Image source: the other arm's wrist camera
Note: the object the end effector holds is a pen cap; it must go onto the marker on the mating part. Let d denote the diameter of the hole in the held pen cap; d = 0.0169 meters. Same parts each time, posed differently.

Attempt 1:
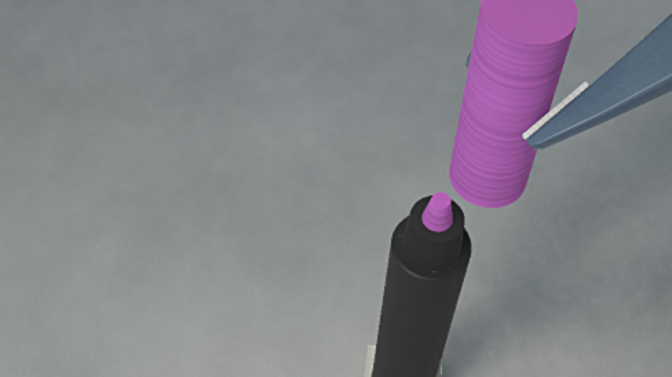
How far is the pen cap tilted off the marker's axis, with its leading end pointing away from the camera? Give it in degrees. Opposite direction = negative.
-1
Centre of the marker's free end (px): [441, 200]
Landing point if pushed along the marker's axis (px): [487, 176]
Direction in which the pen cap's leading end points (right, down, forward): [-0.08, 0.55, 0.83]

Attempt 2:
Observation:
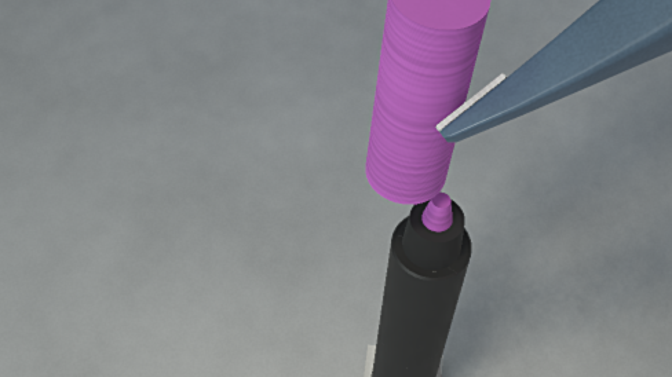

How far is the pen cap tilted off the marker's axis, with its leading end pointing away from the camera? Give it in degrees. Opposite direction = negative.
-2
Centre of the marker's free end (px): [441, 200]
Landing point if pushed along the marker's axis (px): [403, 185]
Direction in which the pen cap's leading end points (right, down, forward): [-0.13, 0.56, 0.82]

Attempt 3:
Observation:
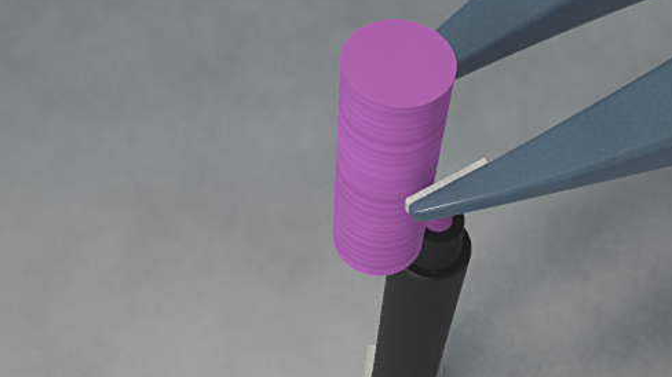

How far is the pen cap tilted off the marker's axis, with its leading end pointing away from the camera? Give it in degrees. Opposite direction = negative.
0
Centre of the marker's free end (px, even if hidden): [441, 200]
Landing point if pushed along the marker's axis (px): [373, 270]
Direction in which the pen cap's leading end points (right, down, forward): [-0.10, 0.53, 0.84]

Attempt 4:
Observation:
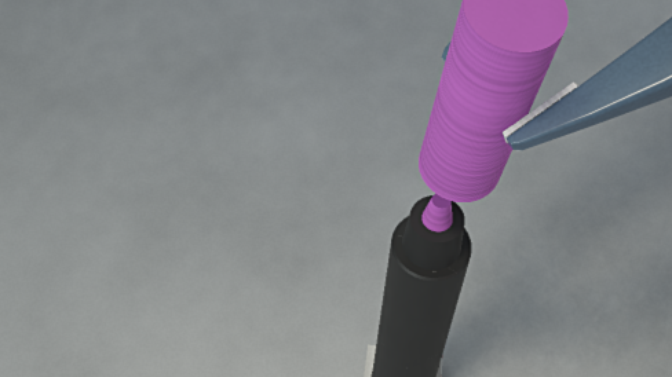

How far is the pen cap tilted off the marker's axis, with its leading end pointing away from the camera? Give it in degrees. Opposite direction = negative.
+4
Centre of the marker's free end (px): [441, 200]
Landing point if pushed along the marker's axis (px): [452, 195]
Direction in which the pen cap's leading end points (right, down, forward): [-0.14, 0.46, 0.88]

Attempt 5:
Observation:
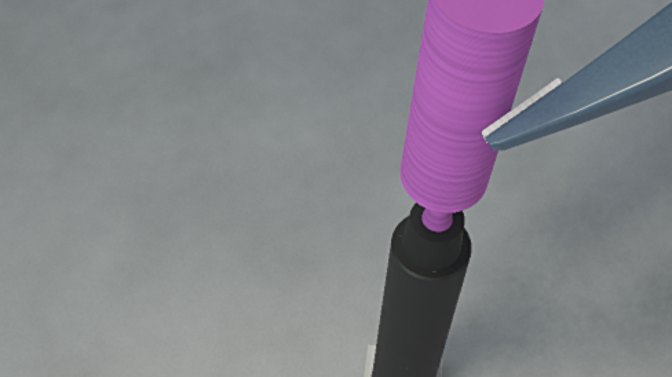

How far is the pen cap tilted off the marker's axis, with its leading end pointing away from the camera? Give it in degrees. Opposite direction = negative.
+1
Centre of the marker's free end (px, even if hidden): [441, 200]
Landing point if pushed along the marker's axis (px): [433, 227]
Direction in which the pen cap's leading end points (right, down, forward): [-0.11, 0.52, 0.85]

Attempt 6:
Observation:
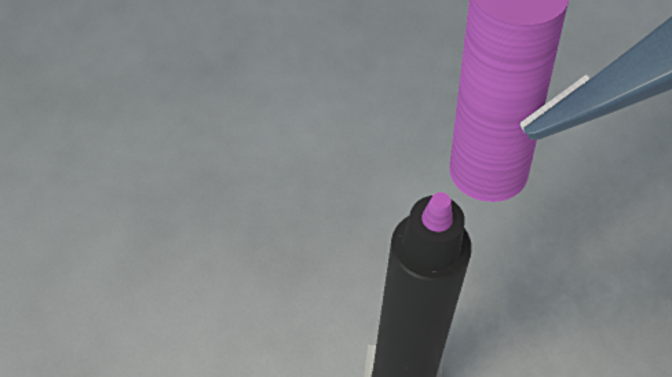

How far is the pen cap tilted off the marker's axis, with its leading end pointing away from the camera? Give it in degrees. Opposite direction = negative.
-3
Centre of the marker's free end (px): [441, 200]
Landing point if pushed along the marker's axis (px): [486, 177]
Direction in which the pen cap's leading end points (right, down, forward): [-0.05, 0.59, 0.81]
